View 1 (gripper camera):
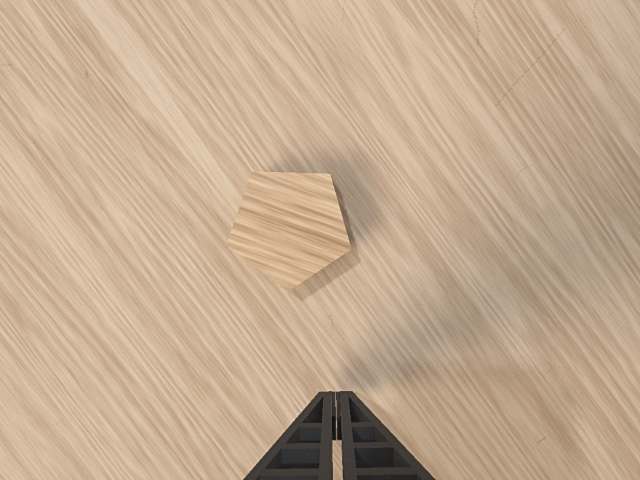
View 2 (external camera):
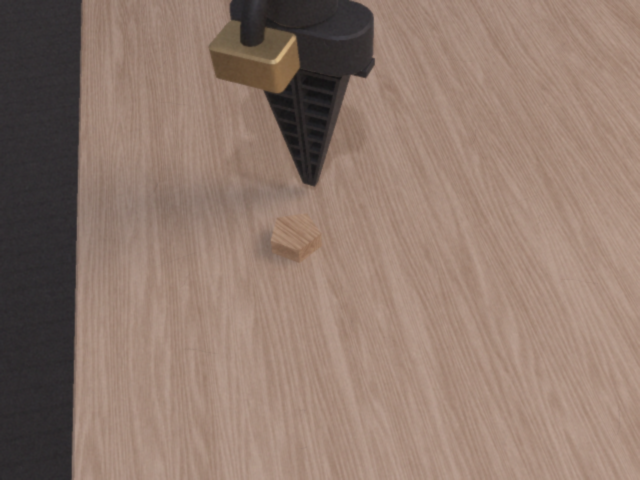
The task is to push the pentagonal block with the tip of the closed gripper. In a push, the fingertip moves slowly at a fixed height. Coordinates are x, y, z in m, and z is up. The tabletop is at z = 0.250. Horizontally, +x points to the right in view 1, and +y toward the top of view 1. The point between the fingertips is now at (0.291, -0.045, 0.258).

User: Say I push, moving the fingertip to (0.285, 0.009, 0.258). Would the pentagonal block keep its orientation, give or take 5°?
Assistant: No.

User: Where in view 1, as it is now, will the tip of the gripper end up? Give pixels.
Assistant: (316, 227)

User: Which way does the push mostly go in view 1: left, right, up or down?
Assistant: up

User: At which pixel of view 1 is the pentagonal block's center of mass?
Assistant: (291, 225)
